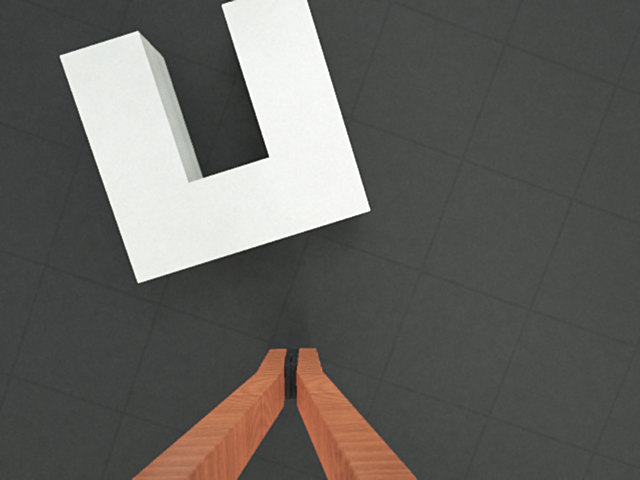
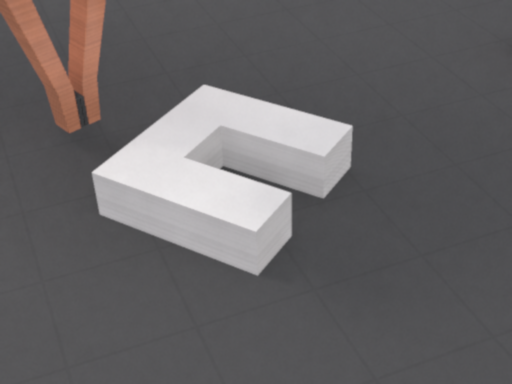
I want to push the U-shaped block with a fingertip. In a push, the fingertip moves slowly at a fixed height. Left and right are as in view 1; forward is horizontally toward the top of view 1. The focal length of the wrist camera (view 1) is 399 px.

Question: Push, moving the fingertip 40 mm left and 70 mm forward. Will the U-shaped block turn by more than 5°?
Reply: Yes.
